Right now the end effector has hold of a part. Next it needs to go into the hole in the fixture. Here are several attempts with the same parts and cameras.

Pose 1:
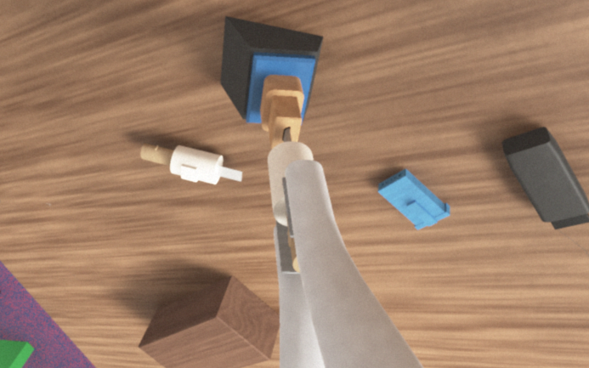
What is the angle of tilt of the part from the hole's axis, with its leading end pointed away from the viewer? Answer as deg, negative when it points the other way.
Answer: 0

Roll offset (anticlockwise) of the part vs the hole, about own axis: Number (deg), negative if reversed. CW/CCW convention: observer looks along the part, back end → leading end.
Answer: 0

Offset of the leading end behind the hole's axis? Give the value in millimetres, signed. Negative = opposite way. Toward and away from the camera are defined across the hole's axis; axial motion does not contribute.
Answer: 0

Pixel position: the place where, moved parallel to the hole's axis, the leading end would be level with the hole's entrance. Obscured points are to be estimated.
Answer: [286, 134]

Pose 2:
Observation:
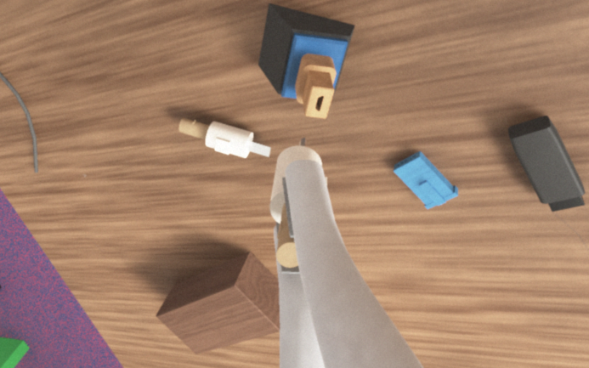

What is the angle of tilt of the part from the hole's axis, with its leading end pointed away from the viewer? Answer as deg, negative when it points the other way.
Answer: 6

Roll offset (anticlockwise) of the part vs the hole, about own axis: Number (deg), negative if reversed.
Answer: -4

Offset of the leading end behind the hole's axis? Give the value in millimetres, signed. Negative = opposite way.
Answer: -3

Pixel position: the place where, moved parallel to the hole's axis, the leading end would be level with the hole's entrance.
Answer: [295, 99]

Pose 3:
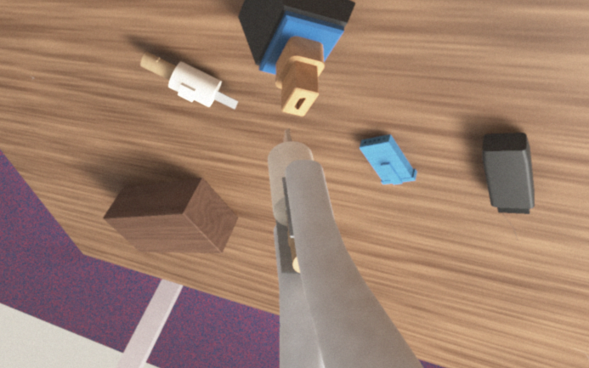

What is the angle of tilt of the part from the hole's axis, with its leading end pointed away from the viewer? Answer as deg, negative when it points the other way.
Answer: 16

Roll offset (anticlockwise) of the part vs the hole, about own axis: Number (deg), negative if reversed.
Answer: 12

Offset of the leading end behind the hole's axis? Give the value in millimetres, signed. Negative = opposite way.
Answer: 0

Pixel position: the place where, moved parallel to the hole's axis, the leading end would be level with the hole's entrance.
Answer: [286, 104]
